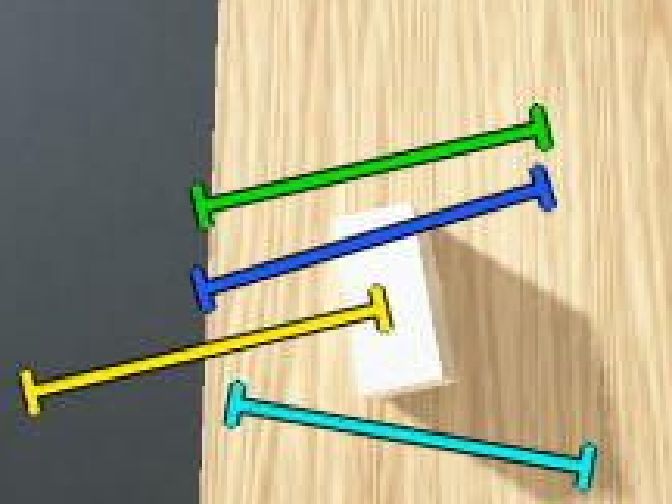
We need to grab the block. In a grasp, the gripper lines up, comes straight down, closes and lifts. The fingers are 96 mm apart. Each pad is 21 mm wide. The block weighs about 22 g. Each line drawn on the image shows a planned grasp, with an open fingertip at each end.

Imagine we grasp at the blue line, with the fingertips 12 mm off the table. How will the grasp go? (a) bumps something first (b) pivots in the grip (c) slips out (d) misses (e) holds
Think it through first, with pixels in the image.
Open fingertips: (202, 289) and (542, 187)
Way in: clear.
The fingers overlap it by 12 mm from their tips.
Width at the pads: 20 mm
Once gripped, the pads press on it head-on.
Weight: about 22 g
Center of mass: (395, 302), 18 mm horizontally from the middle of where it's gripped
The pads can hold that.
Answer: e
